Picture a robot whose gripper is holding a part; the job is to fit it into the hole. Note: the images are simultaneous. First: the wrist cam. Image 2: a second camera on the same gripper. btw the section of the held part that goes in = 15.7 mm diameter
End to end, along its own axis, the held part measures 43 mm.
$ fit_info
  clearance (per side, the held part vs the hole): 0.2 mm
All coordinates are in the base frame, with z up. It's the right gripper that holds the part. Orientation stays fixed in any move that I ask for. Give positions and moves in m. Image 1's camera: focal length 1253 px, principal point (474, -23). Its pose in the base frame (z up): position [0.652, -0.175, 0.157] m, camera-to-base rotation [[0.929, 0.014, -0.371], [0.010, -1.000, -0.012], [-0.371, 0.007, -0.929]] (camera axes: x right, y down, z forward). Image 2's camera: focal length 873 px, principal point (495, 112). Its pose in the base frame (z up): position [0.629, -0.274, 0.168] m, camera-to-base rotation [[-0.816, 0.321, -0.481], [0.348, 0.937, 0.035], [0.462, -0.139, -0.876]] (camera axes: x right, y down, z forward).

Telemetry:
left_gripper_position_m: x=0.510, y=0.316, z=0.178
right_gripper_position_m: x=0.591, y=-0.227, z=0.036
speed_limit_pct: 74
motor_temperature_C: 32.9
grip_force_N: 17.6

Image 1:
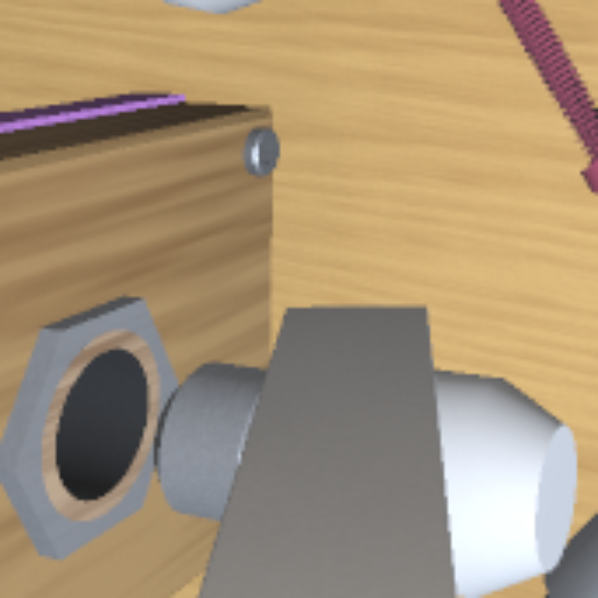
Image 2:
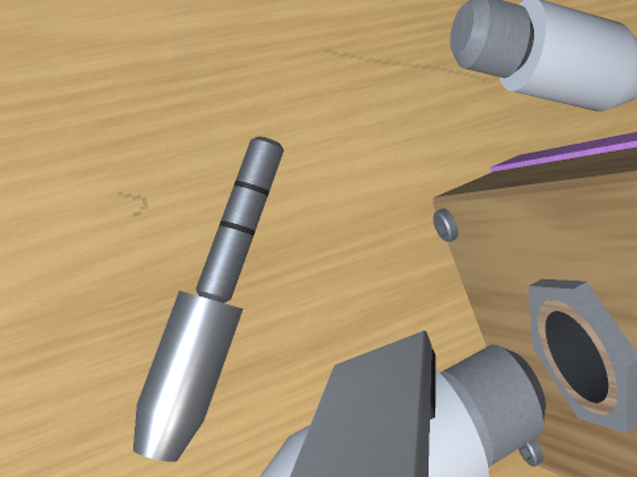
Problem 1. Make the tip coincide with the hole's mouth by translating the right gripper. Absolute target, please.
x=0.581, y=-0.227, z=0.037
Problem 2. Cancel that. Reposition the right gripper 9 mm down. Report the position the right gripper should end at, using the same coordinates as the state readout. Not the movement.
x=0.591, y=-0.227, z=0.027
